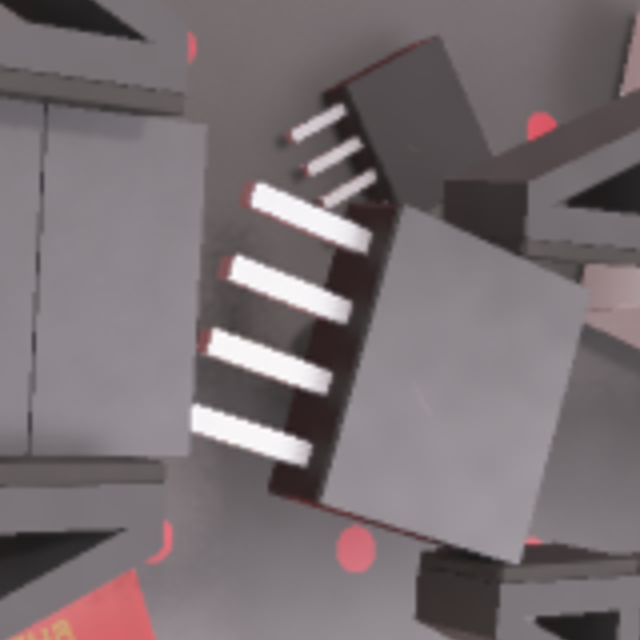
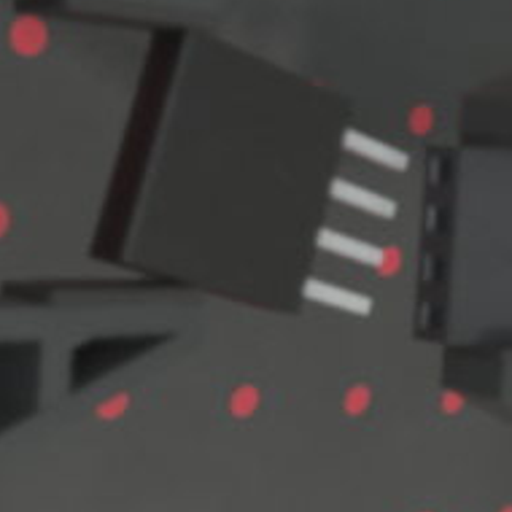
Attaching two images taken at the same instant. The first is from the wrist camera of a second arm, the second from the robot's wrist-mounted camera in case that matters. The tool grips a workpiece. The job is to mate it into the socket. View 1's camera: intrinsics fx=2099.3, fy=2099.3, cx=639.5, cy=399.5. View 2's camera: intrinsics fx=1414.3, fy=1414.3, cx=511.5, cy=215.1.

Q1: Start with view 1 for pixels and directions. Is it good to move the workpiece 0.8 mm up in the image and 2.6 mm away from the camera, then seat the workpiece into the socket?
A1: No. That move goes the wrong way. Swing the workpiece's rear end 15° up in the image, pivoting on its tip. Move the workpiece 0.8 mm up in the image and 2.6 mm towards the camera. Then push it straight in.
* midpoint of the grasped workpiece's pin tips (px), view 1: [216, 303]
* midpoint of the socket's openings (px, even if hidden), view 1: [174, 289]
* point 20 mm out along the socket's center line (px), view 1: [415, 303]
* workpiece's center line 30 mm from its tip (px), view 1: [529, 423]
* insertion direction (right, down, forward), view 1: [-0.68, -0.01, -0.73]
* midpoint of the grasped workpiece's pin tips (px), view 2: [382, 234]
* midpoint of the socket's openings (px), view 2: [436, 244]
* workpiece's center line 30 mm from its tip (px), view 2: [139, 141]
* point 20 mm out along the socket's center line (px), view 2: [280, 242]
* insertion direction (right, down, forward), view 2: [0.69, 0.02, 0.72]
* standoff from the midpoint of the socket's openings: 5.1 mm
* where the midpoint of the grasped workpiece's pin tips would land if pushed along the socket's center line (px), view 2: [419, 234]
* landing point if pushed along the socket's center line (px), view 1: [149, 299]
